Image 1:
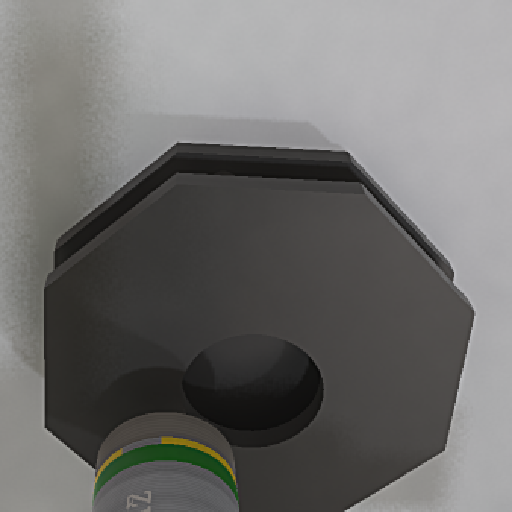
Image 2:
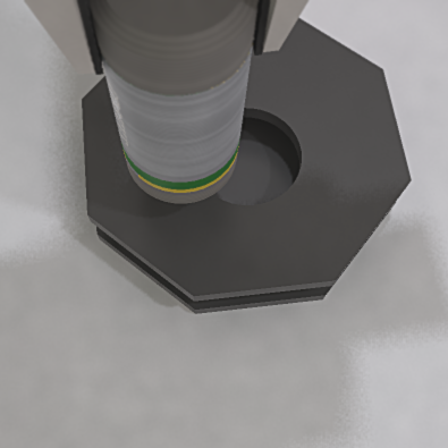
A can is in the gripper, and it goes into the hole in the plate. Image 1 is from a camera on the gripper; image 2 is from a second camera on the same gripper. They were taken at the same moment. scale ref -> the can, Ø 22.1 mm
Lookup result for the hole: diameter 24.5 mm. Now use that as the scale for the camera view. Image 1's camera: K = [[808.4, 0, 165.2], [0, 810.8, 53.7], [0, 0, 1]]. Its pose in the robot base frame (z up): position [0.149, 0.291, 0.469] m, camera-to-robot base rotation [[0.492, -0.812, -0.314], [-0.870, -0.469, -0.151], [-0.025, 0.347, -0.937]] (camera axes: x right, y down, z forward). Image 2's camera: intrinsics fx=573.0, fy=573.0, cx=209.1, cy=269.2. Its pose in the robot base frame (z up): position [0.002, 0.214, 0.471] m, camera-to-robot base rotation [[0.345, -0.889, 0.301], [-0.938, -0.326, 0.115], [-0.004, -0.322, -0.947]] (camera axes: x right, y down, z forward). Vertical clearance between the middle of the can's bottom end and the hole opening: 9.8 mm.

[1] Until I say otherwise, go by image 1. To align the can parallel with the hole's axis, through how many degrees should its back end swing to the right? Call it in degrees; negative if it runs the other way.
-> -1

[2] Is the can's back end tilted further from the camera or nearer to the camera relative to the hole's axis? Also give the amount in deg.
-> Further, 1 deg

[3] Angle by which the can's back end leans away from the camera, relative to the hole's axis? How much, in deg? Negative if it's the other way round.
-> 1

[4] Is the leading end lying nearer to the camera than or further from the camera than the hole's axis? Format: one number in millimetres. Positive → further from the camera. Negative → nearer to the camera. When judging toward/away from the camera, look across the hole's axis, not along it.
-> 3
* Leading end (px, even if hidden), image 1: [165, 455]
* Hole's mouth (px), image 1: [252, 392]
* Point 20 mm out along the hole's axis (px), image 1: [262, 492]
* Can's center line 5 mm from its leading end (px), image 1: [165, 481]
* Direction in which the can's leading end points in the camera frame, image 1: [0.00, -0.36, 0.93]
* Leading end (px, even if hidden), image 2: [181, 158]
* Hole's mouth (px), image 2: [246, 155]
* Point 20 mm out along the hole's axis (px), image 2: [252, 100]
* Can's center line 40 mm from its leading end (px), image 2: [174, 11]
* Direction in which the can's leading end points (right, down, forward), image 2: [-0.02, 0.31, 0.95]
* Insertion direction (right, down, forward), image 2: [0.00, 0.32, 0.95]
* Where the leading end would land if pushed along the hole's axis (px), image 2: [184, 180]
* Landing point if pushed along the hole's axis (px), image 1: [167, 409]
